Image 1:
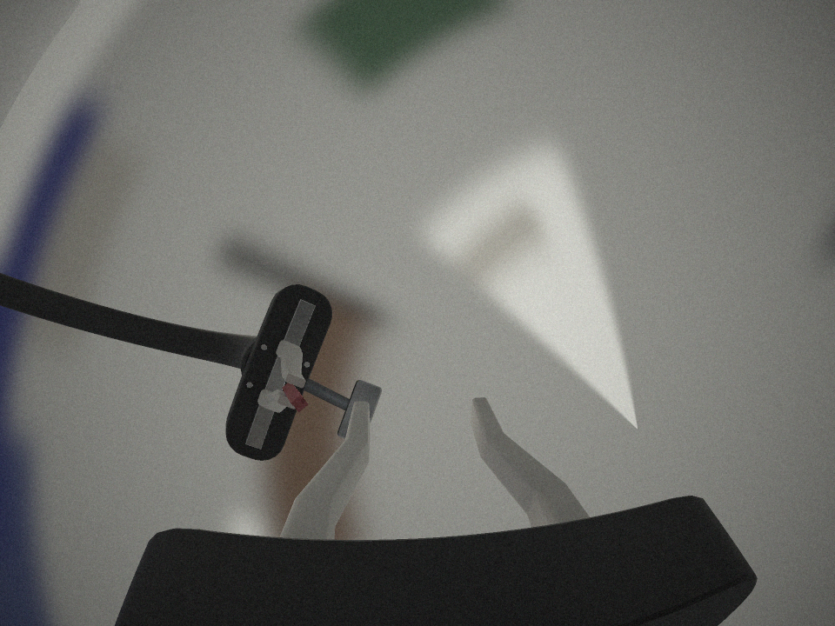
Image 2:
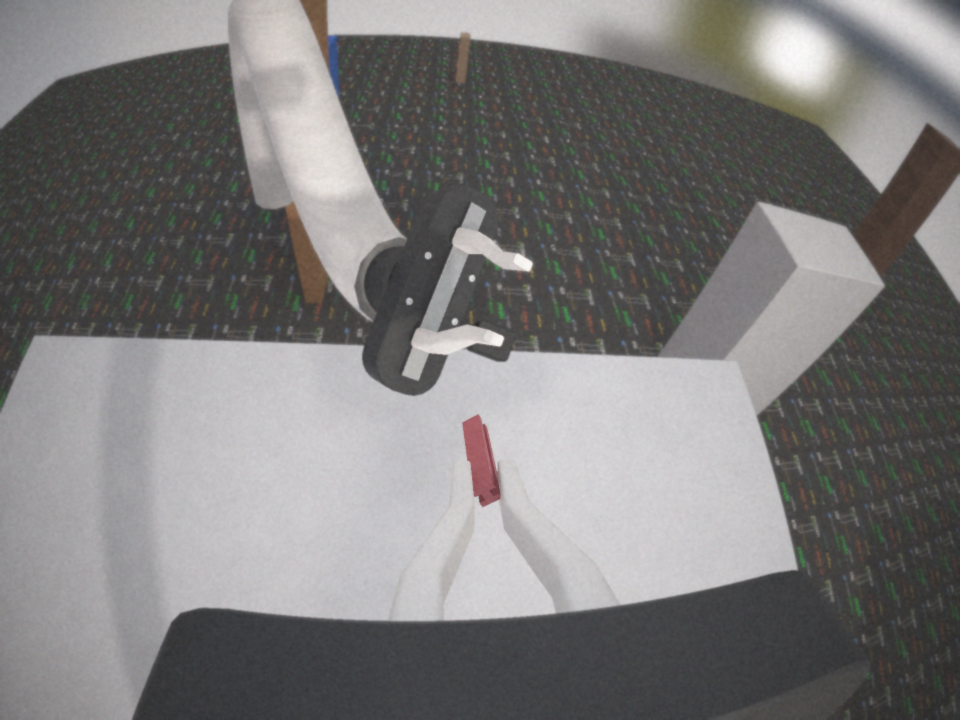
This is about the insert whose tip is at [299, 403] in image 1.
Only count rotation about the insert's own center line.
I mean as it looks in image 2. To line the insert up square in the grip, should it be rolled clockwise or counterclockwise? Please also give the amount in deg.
Clockwise, 29°

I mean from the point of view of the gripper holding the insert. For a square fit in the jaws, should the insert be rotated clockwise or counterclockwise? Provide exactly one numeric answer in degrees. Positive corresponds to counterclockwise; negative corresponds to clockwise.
-29

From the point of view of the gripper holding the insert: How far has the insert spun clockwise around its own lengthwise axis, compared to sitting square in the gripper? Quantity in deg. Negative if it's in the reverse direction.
-29

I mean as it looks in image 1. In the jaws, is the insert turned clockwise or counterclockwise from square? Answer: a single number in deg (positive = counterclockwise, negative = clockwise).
-29

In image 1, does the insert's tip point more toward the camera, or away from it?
Toward
